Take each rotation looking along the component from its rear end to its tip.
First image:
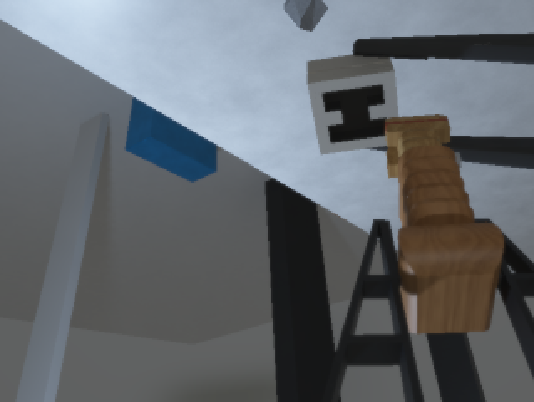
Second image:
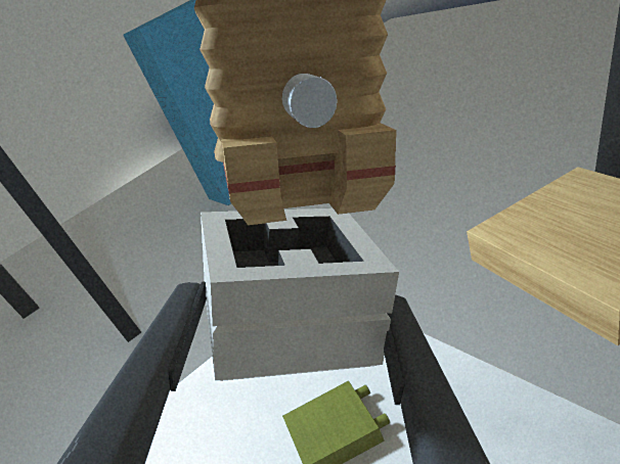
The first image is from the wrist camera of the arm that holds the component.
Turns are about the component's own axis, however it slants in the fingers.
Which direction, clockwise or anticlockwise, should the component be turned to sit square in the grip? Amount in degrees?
6° clockwise
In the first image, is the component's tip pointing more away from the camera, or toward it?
away
